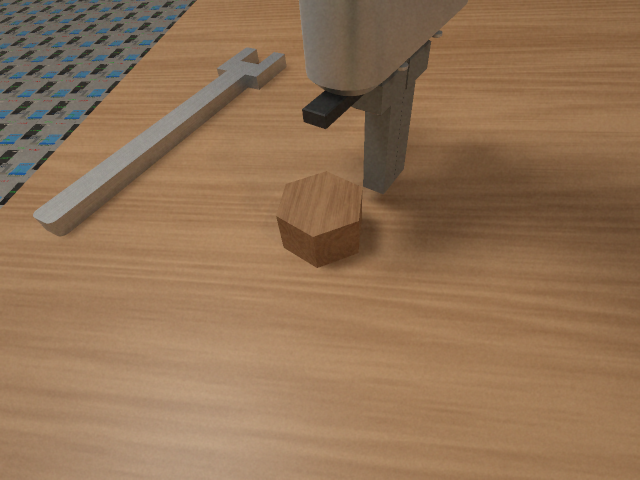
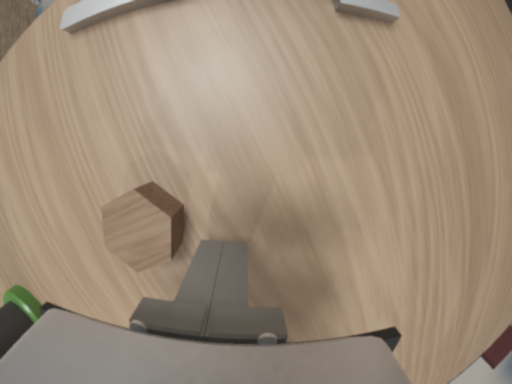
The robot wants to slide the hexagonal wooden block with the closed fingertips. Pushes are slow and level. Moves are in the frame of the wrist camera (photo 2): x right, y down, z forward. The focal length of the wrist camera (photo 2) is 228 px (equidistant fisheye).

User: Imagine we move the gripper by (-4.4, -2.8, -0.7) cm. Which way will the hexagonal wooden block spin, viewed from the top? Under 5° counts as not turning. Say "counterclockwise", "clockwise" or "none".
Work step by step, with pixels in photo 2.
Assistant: The push goes from (224, 251) to (145, 202).
In photo 2, it goes mostly left.
The center of mass is at (144, 225).
The push's line passes above the center of mass.
Pushing left, above the center of mass, turns it counterclockwise.
Answer: counterclockwise

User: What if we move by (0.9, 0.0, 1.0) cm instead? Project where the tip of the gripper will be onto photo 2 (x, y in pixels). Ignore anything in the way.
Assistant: (240, 247)

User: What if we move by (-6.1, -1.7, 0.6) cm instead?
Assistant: (131, 217)

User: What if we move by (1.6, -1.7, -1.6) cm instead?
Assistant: (252, 226)

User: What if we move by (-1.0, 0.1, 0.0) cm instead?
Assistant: (206, 253)
